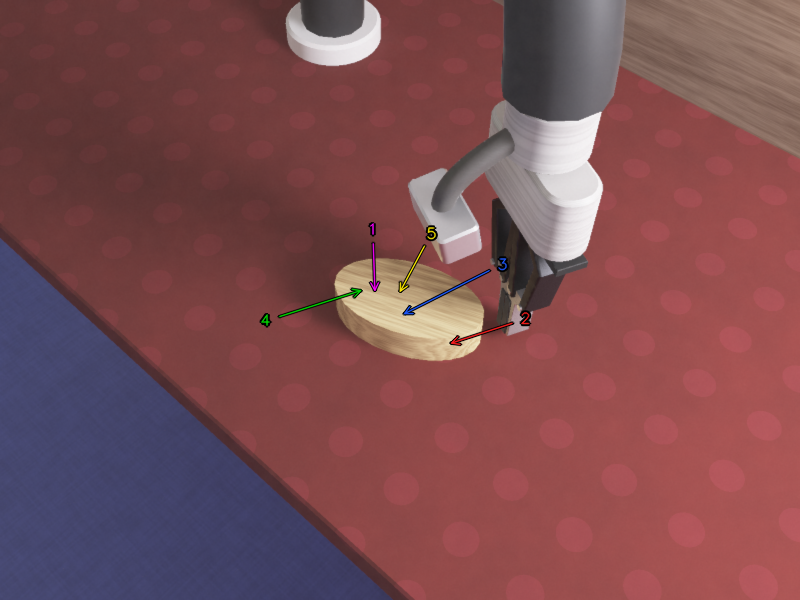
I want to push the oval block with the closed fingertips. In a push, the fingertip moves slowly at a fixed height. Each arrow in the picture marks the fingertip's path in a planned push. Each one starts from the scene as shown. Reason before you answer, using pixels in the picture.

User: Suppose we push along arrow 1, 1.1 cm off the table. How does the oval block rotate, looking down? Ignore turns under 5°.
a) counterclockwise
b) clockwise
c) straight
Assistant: Center of mass: [408, 308]
Path: [373, 243] to [374, 290]
Looking along the push, its line passes 2.4 cm right of the center of mass.
Pushing on the right turns it counterclockwise.
Answer: a

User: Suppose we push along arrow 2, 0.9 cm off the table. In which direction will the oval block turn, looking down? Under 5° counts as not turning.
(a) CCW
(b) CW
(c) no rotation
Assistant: Center of mass: [408, 308]
Path: [512, 323] to [451, 343]
Looking along the push, its line passes 3.6 cm left of the center of mass.
Pushing on the left turns it clockwise.
Answer: b

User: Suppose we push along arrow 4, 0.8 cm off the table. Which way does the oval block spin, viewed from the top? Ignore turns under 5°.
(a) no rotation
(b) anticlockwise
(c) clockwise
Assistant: Center of mass: [408, 308]
Path: [279, 316] to [360, 290]
Looking along the push, its line passes 3.3 cm left of the center of mass.
Pushing on the left turns it clockwise.
Answer: c
